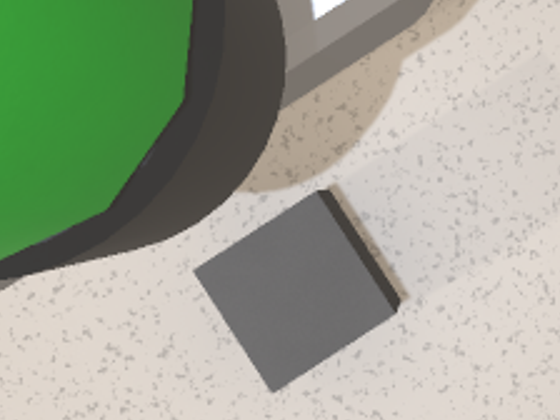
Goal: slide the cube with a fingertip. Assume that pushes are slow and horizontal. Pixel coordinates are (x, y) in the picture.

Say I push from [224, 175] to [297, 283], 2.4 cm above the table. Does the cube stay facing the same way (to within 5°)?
Yes.

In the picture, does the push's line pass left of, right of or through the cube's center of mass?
Through it

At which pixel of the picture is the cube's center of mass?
[302, 286]

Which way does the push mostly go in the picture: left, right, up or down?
down
